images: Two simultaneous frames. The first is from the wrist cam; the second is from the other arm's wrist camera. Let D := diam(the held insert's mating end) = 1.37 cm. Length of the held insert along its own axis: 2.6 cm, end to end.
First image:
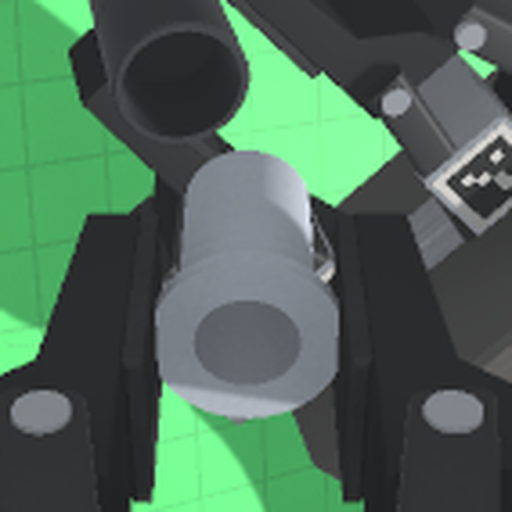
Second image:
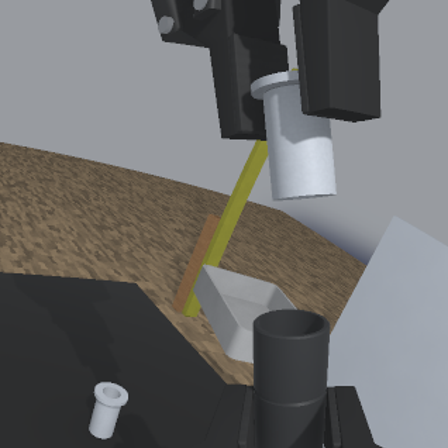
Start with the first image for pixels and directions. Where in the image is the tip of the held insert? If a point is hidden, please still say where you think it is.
x=247, y=204

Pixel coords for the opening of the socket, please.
x=182, y=85

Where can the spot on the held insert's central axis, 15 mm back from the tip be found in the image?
x=247, y=280

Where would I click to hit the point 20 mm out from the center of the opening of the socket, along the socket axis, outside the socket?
x=211, y=166

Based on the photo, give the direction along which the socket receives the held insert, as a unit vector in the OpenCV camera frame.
[-0.25, -0.55, 0.80]

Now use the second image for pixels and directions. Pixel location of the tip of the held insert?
x=304, y=197

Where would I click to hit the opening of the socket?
x=291, y=322

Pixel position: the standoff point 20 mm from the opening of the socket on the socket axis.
x=293, y=238

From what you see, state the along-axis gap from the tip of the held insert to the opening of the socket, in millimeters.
29.4

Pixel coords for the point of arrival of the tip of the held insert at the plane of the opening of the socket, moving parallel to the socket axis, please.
x=300, y=324

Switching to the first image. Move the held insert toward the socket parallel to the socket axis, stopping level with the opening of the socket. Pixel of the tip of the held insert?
x=199, y=79

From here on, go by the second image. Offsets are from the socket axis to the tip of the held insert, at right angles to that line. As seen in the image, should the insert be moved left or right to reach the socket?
Left

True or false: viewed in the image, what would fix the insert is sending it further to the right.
False

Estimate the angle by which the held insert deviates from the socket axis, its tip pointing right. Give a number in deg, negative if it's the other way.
7

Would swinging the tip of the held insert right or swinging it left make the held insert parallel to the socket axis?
left

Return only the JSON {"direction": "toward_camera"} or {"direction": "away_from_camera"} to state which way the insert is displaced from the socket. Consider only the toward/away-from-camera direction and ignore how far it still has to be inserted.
{"direction": "toward_camera"}

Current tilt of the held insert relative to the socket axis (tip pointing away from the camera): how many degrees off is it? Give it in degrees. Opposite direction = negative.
-11

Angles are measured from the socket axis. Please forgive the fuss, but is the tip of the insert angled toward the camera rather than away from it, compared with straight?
Yes

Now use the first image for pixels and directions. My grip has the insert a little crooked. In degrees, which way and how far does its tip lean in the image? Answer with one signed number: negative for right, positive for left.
-11°

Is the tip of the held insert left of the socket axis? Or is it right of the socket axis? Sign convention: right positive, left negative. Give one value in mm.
2.3
